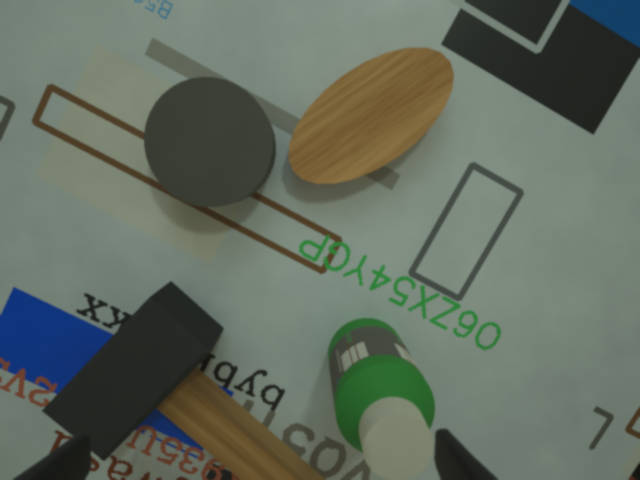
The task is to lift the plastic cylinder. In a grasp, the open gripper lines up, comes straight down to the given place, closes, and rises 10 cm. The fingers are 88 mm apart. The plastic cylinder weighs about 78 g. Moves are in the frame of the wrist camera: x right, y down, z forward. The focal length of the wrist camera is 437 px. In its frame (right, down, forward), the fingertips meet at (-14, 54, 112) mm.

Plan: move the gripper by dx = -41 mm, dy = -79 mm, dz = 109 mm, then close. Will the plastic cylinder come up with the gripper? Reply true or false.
false
